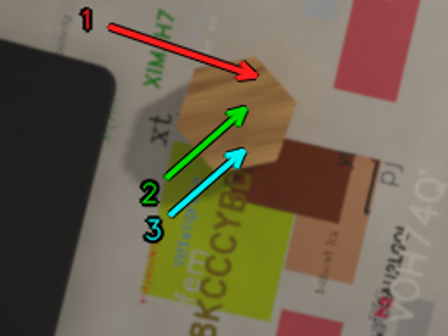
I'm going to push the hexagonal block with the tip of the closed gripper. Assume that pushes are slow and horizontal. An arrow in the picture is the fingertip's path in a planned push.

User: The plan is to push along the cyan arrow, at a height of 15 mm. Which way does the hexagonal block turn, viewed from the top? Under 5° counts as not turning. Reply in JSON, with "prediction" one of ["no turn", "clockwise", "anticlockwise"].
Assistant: {"prediction": "anticlockwise"}
